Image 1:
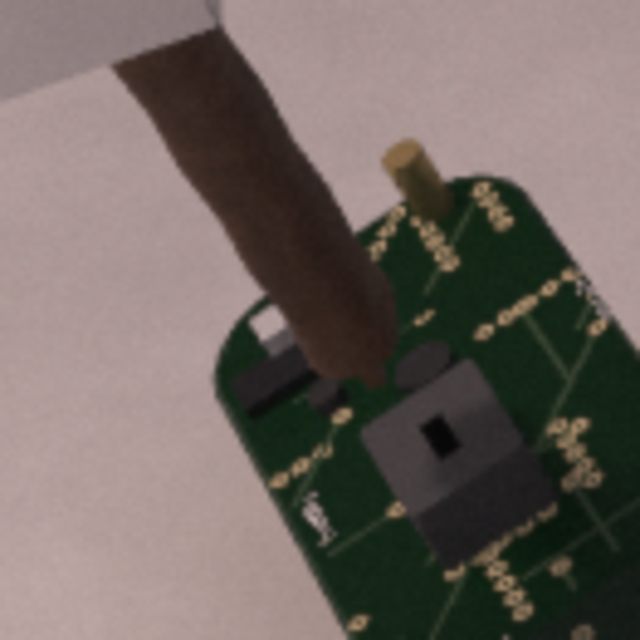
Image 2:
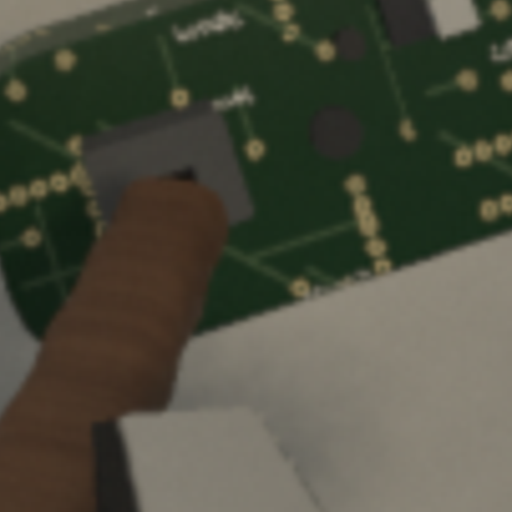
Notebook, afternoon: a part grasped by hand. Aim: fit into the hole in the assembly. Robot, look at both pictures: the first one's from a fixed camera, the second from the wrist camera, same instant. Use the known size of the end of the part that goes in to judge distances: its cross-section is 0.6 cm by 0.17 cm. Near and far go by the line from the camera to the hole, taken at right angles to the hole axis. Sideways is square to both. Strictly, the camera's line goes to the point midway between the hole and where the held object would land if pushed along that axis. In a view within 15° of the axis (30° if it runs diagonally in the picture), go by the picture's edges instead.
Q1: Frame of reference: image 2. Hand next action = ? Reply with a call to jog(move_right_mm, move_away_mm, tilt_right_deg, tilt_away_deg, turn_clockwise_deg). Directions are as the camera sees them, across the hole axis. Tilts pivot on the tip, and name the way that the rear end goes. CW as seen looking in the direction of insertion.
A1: jog(-0.8, 1.0, 18, 2, -20)
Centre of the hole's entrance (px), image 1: [440, 437]
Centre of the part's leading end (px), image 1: [375, 361]
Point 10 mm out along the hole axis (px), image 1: [389, 362]
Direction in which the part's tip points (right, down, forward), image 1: [0.34, 0.55, 0.76]
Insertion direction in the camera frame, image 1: [0.47, 0.72, 0.52]
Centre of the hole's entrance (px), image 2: [168, 185]
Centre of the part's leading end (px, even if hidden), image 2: [183, 198]
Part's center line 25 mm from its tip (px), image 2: [139, 296]
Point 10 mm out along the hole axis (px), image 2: [179, 209]
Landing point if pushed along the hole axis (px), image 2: [170, 174]
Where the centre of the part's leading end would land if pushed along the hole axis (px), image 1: [428, 440]
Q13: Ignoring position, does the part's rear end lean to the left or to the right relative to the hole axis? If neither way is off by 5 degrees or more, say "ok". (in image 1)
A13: ok
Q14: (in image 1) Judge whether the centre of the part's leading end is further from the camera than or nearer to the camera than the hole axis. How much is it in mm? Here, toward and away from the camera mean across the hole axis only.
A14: 0.7 mm further
